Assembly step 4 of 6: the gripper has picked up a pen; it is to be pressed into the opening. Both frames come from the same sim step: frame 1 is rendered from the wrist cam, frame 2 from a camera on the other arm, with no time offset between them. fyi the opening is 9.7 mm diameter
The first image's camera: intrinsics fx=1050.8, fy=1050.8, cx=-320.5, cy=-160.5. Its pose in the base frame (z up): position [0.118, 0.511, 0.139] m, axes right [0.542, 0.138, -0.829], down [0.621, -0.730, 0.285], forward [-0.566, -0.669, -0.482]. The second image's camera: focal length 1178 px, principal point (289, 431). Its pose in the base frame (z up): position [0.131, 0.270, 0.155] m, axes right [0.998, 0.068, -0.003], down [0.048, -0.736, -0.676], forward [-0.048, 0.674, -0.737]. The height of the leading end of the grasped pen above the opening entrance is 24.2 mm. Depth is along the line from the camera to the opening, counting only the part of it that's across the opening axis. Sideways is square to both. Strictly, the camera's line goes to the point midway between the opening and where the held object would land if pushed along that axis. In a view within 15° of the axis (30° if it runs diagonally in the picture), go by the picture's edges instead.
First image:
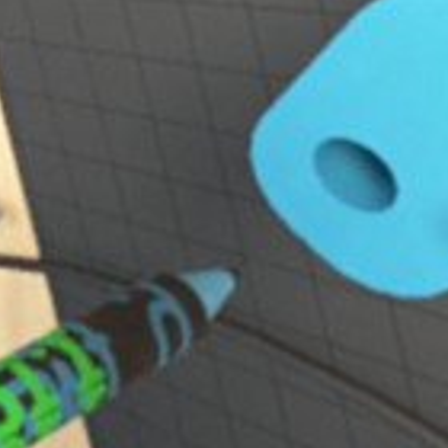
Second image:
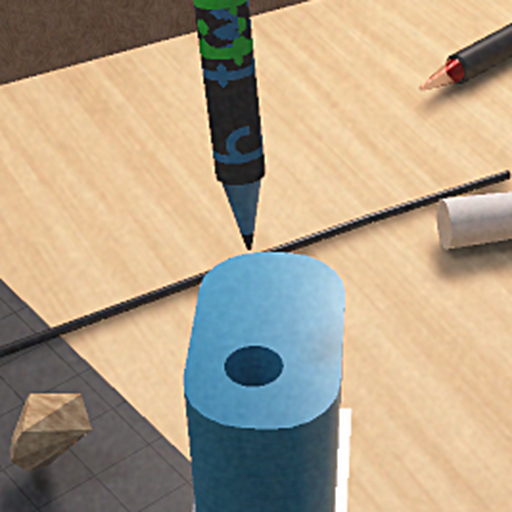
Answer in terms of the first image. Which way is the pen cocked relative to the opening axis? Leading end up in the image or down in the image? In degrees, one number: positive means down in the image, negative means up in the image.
5
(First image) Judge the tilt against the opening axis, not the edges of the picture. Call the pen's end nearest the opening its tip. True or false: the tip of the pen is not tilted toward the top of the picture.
True
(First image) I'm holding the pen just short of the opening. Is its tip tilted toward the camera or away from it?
Away from the camera.
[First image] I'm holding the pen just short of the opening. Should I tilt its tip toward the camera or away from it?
Toward the camera.
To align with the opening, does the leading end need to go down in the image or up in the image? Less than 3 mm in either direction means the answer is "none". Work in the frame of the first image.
none
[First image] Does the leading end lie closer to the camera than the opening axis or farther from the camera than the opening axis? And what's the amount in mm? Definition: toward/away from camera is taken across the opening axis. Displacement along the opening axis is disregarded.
0.0 mm
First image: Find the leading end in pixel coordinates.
(239, 270)
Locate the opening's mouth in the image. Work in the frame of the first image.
(354, 175)
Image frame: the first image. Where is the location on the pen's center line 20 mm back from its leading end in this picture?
(129, 334)
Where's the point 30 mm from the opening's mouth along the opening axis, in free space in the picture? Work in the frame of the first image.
(209, 296)
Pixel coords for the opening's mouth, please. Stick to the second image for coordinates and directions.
(253, 366)
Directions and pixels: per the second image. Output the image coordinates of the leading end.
(249, 249)
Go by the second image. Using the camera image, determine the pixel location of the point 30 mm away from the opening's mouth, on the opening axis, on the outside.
(248, 218)
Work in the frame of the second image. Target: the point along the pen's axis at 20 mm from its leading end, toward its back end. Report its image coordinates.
(234, 121)
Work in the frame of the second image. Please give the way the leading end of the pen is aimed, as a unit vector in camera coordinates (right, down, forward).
[0.08, 0.79, 0.61]
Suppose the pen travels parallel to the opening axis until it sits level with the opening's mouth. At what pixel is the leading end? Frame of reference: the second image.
(253, 366)
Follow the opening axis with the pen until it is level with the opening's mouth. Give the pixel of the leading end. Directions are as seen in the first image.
(353, 174)
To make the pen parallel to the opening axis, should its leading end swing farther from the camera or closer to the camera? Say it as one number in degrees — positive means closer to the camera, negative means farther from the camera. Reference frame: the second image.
-10
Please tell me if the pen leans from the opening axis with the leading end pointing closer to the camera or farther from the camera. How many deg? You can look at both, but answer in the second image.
10 deg closer
